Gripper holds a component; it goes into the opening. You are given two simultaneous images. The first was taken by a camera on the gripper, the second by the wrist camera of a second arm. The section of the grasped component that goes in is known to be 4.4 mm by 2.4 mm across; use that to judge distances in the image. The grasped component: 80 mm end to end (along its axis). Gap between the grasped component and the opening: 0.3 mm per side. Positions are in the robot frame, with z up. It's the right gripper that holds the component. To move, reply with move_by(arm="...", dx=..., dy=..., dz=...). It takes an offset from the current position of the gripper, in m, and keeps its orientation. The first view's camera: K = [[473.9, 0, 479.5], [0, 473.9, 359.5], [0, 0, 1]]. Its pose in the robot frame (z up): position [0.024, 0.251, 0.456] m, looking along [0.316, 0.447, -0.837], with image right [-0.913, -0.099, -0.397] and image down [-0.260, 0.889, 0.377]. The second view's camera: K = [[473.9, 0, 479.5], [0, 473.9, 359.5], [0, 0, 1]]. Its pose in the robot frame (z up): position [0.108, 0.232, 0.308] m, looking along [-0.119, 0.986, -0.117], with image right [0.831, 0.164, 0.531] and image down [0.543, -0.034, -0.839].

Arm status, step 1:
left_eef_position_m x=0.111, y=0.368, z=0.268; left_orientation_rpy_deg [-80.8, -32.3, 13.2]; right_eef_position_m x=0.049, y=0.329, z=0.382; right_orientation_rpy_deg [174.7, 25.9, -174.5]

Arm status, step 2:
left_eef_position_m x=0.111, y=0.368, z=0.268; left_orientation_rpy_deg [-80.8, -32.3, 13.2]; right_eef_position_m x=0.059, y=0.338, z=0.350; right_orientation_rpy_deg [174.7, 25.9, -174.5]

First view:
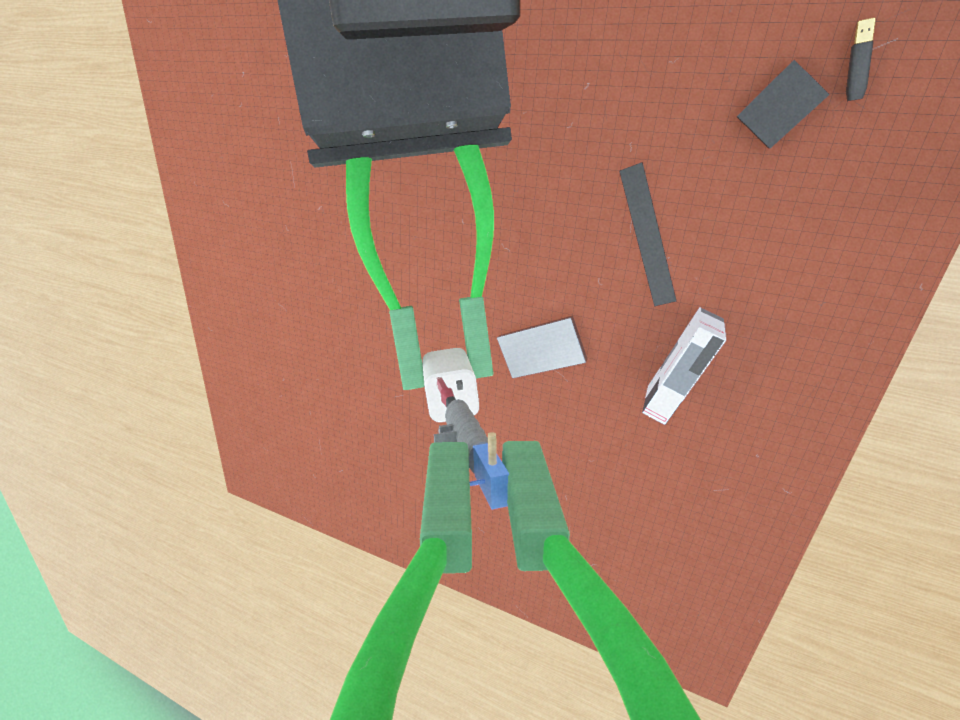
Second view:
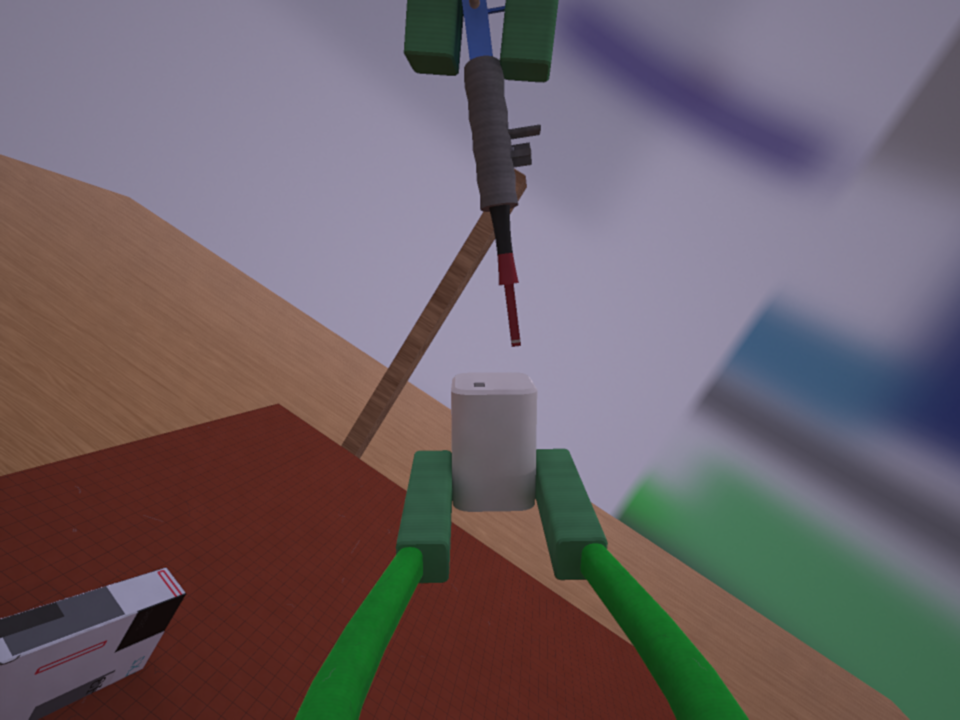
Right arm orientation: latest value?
[174.7, 25.9, -174.5]
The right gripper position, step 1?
x=0.049, y=0.329, z=0.382
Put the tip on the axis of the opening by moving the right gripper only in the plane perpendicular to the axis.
move_by(arm="right", dx=-0.009, dy=0.006, dz=-0.005)
